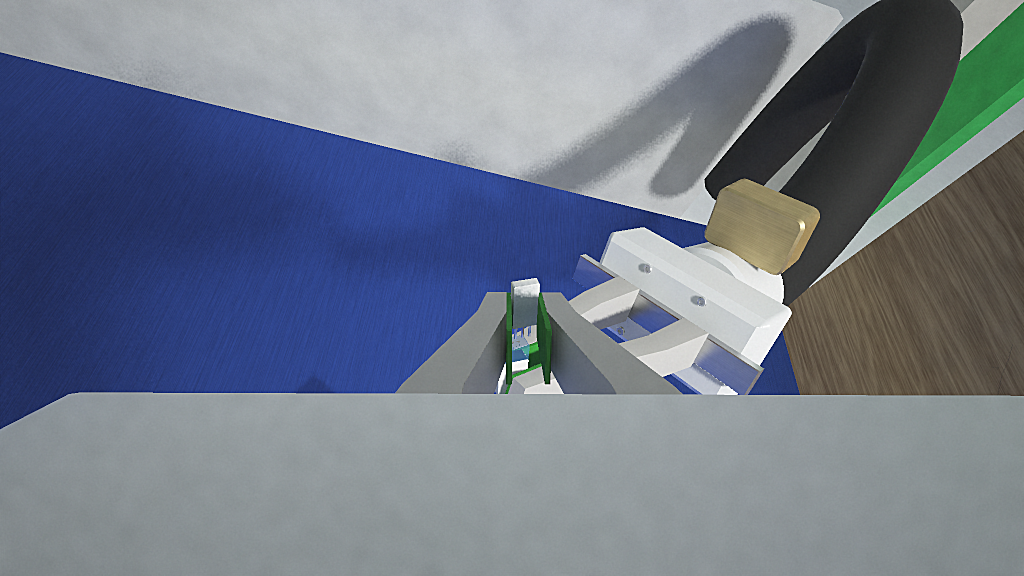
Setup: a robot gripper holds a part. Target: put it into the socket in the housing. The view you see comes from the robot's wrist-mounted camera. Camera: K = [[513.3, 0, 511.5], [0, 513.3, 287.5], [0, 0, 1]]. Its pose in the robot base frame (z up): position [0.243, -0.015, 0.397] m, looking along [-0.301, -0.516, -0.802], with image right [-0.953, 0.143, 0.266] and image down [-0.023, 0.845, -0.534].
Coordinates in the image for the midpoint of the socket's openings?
(511, 342)
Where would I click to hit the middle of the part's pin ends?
(522, 336)
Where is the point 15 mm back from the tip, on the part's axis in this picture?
(524, 305)
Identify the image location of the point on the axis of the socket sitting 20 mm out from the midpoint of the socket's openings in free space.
(514, 298)
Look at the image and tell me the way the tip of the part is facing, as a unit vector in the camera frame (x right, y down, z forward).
[-0.03, 0.77, 0.63]
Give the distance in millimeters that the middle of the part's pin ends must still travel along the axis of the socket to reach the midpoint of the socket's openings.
8.1 mm
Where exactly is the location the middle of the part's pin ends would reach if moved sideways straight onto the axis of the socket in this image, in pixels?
(513, 325)
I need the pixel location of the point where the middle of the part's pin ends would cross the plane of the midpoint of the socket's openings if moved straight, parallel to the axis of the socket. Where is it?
(520, 354)
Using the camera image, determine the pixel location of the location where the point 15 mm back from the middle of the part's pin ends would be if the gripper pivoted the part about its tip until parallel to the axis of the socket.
(524, 302)
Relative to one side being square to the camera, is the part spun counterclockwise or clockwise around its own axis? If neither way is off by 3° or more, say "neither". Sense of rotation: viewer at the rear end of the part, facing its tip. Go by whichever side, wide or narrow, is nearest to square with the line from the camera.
Counterclockwise
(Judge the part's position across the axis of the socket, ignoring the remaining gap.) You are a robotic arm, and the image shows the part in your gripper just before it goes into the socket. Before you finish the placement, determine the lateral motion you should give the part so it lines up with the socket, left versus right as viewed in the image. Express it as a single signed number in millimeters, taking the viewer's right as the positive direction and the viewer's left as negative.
-3.6 mm
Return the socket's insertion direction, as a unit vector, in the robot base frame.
[-0.14, 0.41, -0.90]
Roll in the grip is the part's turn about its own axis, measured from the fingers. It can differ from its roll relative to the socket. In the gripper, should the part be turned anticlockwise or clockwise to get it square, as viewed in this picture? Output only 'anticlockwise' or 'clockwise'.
clockwise
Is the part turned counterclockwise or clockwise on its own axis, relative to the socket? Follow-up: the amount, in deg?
Clockwise, 3°
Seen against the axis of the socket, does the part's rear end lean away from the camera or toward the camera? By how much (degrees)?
Toward, 5°
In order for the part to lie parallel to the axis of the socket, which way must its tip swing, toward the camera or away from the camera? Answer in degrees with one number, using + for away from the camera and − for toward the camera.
-5
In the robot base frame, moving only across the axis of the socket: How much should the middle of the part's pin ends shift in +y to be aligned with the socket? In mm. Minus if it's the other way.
-6.4
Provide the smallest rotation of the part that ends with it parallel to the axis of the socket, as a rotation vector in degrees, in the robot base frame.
[5, -2, -2]
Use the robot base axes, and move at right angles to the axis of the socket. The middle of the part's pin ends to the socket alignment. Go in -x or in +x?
+x
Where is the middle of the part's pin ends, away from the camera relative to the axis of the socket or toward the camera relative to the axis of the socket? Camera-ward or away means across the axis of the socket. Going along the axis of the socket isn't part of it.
Toward
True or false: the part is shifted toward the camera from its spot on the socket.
True
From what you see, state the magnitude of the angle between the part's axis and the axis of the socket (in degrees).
6°
